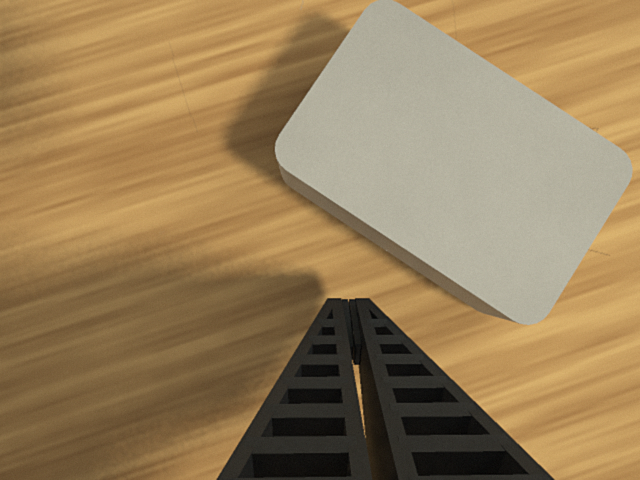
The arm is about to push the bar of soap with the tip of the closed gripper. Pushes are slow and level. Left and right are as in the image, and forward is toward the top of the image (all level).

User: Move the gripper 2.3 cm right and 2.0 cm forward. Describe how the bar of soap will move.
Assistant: It slides, and turns counterclockwise by about 15° (seen from above).
